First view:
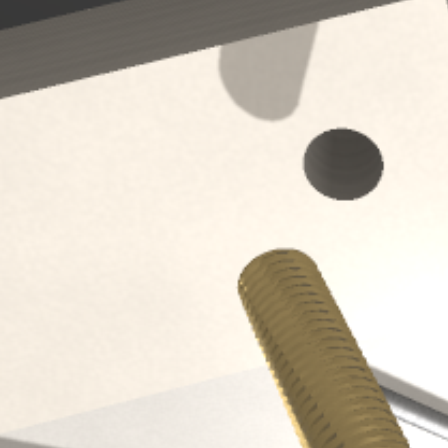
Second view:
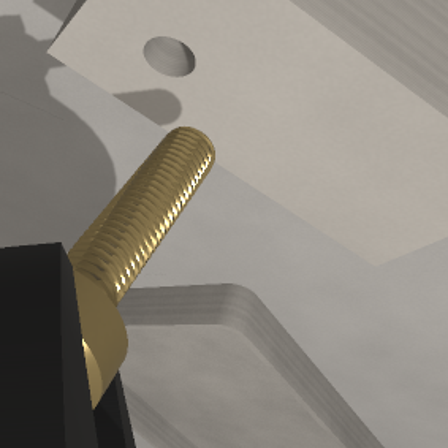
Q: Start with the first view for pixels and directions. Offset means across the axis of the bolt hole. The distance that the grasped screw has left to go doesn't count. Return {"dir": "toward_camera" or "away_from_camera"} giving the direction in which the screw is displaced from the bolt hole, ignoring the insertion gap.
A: {"dir": "away_from_camera"}
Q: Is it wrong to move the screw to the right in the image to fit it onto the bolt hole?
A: No
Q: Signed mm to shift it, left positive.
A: -5.6 mm
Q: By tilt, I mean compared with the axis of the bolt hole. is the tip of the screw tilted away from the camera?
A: no
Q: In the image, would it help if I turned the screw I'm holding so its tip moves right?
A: Yes
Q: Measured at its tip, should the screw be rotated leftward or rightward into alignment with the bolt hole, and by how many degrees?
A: Rightward, 19°
